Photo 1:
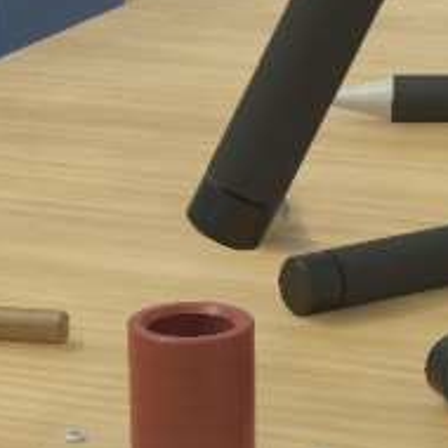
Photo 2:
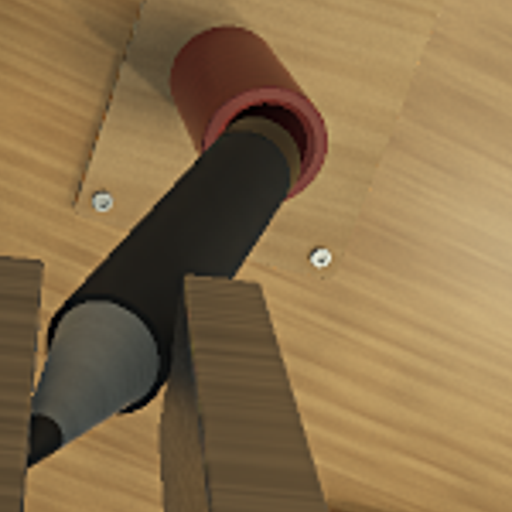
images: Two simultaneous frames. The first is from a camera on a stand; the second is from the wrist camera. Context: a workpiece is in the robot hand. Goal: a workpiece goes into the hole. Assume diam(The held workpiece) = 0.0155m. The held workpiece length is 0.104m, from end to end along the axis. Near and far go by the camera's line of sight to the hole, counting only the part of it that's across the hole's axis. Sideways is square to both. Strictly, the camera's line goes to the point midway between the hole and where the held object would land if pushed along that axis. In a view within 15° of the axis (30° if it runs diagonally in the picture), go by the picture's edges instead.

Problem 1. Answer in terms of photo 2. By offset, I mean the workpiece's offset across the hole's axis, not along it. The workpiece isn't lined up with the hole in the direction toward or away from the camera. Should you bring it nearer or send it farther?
Farther
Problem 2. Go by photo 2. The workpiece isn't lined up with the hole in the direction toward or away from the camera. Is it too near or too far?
Too near
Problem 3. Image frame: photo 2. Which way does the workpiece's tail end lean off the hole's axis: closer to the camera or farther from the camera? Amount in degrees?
closer, 17°
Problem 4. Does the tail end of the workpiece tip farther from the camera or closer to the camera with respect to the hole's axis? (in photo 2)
closer
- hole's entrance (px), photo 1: x=190, y=320
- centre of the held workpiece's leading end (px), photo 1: x=220, y=233
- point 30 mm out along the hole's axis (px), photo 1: x=187, y=170
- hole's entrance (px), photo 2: x=265, y=147
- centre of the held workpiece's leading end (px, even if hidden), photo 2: x=258, y=158
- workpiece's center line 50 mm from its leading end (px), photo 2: x=175, y=264
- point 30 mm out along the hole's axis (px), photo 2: x=304, y=213
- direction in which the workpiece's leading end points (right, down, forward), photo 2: [0.35, -0.18, 0.92]
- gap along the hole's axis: 19.1 mm
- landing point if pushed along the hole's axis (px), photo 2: x=236, y=120
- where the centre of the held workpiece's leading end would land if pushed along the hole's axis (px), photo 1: x=222, y=328
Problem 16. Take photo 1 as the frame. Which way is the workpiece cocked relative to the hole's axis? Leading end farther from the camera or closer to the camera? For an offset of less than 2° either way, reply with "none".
farther
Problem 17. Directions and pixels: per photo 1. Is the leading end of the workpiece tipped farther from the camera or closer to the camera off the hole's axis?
farther
